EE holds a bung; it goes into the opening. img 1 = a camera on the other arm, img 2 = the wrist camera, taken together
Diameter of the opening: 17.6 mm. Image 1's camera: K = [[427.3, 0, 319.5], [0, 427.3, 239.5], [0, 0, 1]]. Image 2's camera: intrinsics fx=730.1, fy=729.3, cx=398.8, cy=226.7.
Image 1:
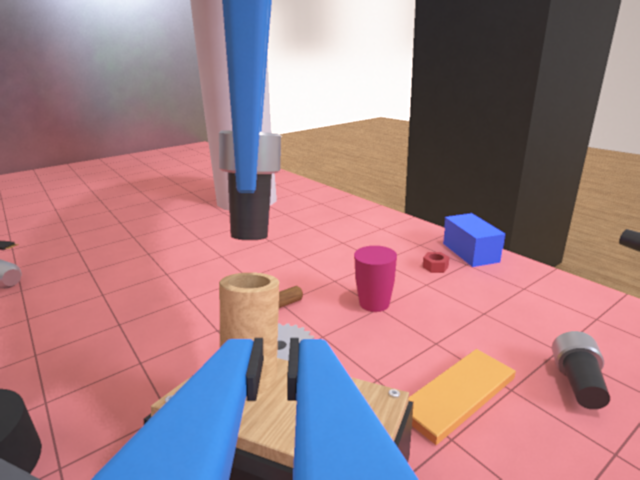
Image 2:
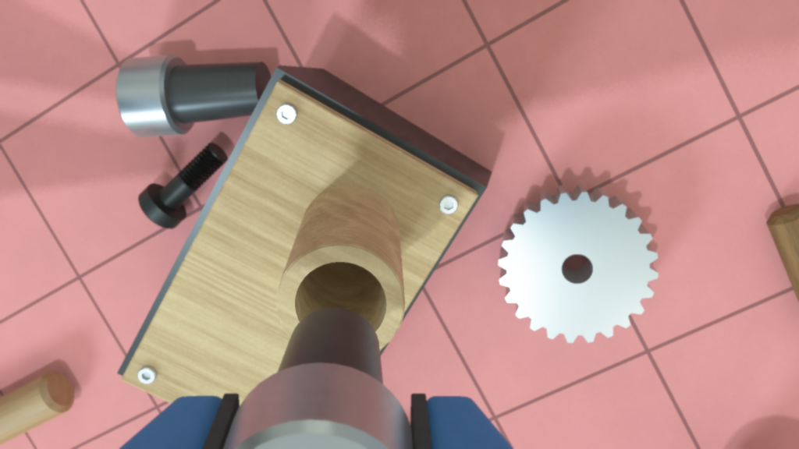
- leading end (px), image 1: (249, 236)
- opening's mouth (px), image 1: (249, 281)
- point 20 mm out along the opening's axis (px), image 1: (250, 234)
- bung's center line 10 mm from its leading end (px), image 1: (249, 212)
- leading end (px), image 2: (334, 349)
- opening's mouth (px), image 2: (340, 304)
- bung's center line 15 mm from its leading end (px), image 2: (328, 396)
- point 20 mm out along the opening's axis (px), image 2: (334, 352)
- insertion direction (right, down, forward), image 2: [-0.02, -0.30, 0.95]
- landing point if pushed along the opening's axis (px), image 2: (340, 303)
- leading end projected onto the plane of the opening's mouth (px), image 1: (248, 281)

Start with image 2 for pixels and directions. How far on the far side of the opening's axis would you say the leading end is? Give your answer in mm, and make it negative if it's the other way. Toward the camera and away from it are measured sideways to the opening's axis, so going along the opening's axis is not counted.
-0.3
